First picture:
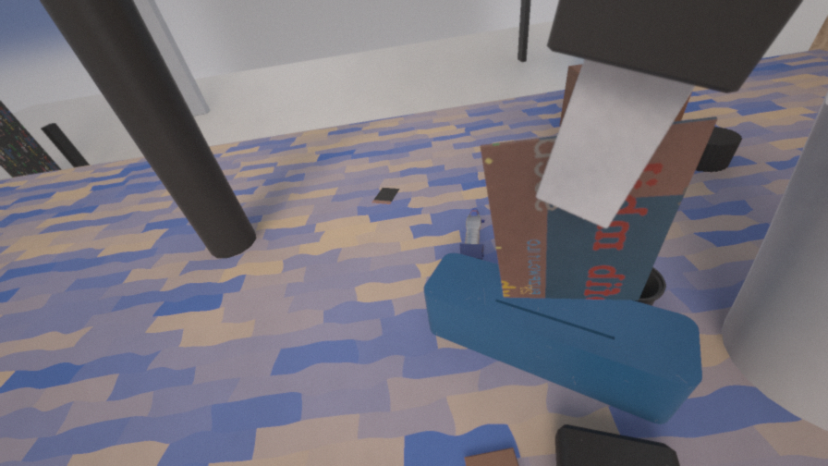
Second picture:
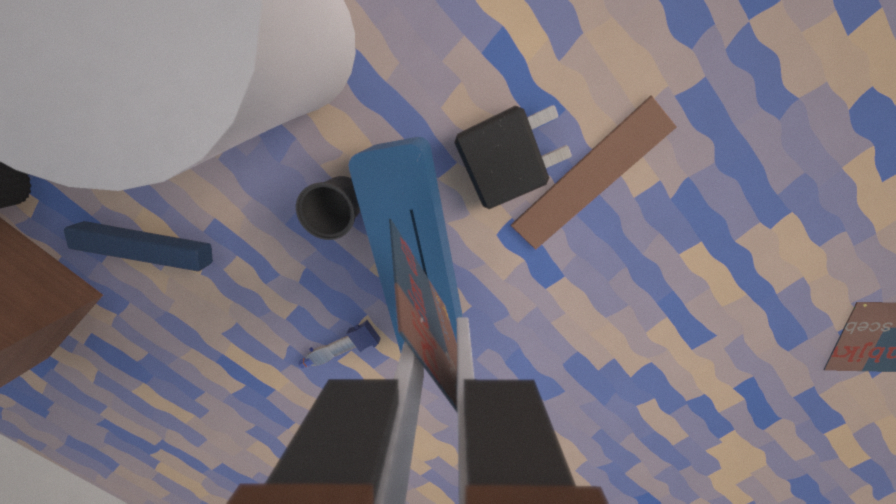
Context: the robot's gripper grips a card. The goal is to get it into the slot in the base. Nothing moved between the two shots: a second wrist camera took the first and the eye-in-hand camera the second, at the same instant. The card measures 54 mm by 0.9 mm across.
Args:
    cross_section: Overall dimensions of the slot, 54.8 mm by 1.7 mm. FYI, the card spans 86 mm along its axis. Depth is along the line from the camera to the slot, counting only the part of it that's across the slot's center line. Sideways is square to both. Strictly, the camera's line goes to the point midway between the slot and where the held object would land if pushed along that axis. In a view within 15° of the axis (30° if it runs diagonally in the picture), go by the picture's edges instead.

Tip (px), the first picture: [566, 298]
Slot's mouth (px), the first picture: [550, 317]
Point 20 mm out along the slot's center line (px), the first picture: [556, 290]
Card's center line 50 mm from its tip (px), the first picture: [575, 224]
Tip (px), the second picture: [418, 264]
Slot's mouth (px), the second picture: [422, 258]
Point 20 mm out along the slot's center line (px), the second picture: [417, 275]
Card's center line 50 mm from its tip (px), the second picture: [432, 324]
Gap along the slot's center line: 19 mm
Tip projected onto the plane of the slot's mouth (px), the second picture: [423, 249]
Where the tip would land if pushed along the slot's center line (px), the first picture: [560, 323]

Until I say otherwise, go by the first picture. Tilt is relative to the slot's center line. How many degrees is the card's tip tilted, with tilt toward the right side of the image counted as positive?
3°

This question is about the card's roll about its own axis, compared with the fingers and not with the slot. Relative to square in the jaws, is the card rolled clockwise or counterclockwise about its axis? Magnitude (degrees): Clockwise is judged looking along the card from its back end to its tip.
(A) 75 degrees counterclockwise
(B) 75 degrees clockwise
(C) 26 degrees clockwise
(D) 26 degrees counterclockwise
D

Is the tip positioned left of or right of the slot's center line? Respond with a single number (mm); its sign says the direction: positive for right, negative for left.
+5

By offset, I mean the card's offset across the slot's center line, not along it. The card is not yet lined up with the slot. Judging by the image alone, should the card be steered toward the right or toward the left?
Toward the left

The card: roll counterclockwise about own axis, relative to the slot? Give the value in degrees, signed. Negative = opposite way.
+17

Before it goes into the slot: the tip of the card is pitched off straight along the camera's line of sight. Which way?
Away from the lens

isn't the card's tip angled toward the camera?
no

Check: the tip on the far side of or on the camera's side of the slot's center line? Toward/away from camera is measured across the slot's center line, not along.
Camera's side

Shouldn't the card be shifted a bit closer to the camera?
No

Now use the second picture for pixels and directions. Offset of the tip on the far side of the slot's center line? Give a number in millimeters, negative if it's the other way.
-5

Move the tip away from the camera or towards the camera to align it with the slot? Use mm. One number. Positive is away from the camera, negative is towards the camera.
+5
